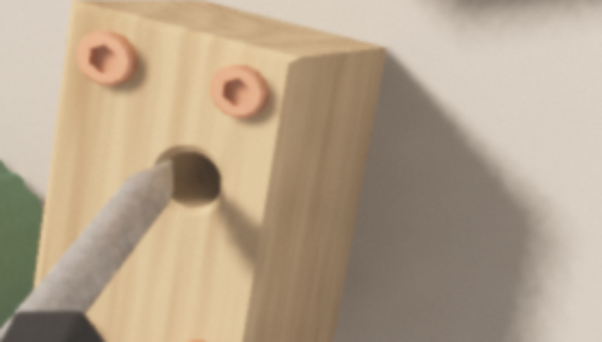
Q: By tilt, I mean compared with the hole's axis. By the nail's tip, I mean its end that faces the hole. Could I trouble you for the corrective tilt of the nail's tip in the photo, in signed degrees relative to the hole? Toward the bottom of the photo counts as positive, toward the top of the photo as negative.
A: +19°
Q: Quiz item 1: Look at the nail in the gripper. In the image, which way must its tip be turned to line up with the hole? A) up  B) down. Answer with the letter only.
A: B
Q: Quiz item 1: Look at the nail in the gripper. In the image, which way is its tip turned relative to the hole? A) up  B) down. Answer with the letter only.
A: A
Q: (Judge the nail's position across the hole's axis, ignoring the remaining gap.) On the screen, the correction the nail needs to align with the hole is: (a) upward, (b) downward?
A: (b) downward
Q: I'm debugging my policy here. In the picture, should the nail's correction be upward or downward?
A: Downward
